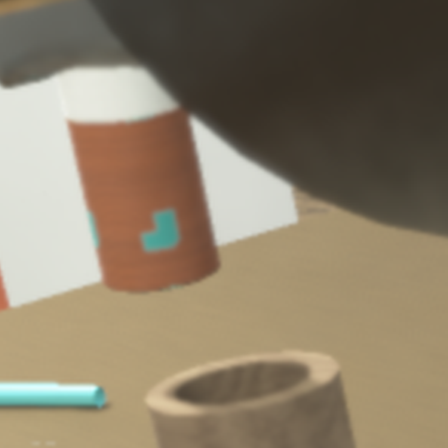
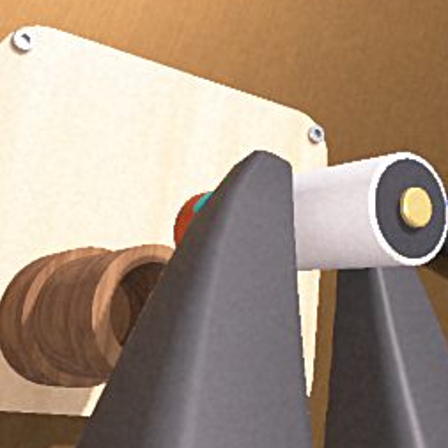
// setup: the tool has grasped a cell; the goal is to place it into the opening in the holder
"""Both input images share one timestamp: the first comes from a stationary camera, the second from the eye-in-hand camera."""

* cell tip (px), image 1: [162, 276]
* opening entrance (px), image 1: [242, 382]
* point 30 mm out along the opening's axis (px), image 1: [187, 137]
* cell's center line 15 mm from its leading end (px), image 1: [136, 156]
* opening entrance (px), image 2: [153, 310]
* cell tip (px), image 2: [208, 233]
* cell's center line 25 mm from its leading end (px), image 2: [294, 222]
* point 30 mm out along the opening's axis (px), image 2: [250, 302]
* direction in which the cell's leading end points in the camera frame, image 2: [-0.62, 0.23, 0.75]
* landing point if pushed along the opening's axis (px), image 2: [174, 240]
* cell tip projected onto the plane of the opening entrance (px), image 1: [184, 368]
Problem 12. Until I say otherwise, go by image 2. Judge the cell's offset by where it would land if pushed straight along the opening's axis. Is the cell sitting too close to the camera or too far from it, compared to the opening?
Too far
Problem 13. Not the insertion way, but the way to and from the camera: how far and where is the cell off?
5.4 mm too far from the camera
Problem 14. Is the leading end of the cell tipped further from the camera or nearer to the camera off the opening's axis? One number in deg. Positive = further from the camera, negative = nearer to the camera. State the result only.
1
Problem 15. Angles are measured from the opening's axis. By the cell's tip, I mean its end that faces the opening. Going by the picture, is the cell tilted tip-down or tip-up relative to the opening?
tip-up
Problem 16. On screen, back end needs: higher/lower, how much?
Higher, 2°
